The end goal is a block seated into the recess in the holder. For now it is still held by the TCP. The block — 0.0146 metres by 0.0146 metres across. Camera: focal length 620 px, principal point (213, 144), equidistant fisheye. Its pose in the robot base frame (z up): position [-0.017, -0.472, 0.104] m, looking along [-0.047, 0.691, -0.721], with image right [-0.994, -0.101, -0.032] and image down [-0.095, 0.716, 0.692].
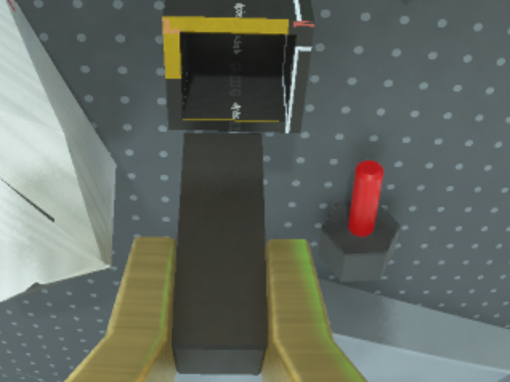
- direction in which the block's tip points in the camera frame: [0.02, -0.79, 0.61]
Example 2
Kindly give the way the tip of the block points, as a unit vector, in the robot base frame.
[0.02, -0.14, -0.99]
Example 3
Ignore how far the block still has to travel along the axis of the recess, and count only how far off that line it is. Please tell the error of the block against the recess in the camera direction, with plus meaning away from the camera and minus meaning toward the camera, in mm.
+17.1 mm
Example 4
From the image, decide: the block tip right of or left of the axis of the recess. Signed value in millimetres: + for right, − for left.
-2.3
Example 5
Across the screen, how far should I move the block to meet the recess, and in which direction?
2.3 mm to the right
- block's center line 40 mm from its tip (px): (219, 349)
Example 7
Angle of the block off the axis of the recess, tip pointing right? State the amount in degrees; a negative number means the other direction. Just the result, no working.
-1
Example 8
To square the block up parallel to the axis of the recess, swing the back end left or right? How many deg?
left, 1°
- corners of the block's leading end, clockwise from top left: (187, 132), (258, 133), (255, 174), (189, 173)
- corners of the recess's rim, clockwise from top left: (179, 31), (296, 34), (287, 122), (182, 119)
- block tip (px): (222, 154)
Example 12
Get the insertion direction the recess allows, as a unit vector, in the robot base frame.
[0.00, 0.00, -1.00]
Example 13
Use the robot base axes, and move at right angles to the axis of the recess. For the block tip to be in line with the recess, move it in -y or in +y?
-y
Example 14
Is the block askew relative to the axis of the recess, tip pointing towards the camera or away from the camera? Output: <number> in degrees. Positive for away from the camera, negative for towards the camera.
-8
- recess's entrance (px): (236, 79)
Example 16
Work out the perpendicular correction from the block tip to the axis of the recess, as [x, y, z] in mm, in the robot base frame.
[-0.5, -17.3, 0.0]
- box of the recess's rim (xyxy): [179, 31, 296, 122]
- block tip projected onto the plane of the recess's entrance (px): (223, 147)
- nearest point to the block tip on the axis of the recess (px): (236, 86)
